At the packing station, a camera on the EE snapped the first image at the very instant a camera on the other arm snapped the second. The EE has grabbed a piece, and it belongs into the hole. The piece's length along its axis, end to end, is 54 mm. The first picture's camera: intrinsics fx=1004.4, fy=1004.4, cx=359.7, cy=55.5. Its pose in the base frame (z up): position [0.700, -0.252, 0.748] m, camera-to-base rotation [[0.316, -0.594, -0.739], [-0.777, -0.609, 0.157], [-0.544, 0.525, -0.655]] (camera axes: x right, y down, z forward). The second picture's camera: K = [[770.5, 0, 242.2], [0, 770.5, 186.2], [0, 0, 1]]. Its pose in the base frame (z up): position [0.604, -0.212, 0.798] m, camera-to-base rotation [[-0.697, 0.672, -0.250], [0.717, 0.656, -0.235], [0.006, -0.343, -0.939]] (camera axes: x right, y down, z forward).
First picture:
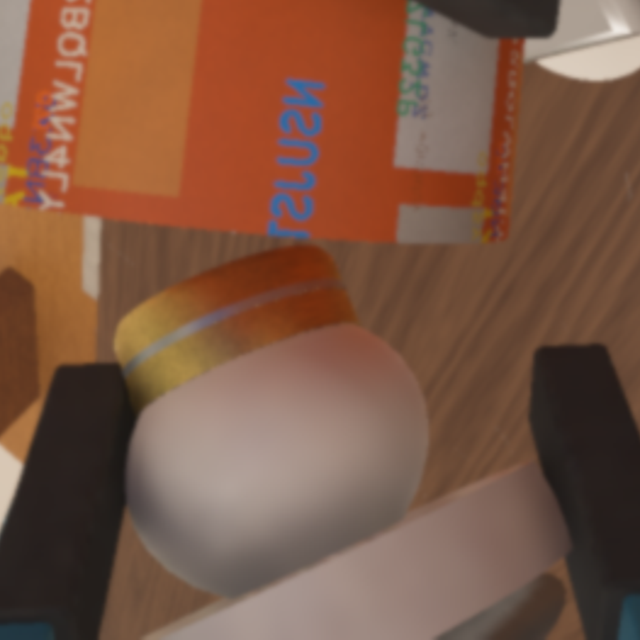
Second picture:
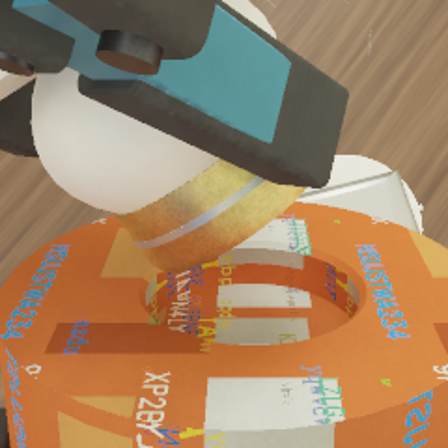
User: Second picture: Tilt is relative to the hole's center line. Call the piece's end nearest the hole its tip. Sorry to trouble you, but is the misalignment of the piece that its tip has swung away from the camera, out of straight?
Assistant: No
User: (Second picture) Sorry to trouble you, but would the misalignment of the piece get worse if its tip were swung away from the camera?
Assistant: No
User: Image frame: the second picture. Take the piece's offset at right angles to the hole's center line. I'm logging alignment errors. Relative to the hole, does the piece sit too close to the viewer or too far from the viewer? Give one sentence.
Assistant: It sits too far from the viewer.
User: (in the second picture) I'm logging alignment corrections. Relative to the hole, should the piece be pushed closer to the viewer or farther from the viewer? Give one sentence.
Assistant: It should be pushed closer to the viewer.
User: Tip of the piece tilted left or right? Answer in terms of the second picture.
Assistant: Right
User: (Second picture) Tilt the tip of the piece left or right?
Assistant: Left
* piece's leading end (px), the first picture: (223, 293)
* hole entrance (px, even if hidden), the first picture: (213, 204)
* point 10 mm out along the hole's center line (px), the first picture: (204, 281)
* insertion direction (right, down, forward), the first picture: [0.10, -0.99, 0.09]
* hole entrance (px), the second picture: (252, 285)
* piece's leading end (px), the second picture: (239, 212)
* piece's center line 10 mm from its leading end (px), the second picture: (201, 158)
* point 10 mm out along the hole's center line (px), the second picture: (252, 224)
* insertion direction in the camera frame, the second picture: [0.00, 0.94, 0.33]
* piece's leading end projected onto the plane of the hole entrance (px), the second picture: (239, 280)
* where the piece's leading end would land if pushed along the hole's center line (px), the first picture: (233, 206)
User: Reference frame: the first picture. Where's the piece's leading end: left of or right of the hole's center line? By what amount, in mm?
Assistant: 3 mm right
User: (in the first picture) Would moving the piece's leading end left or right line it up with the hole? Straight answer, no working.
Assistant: left
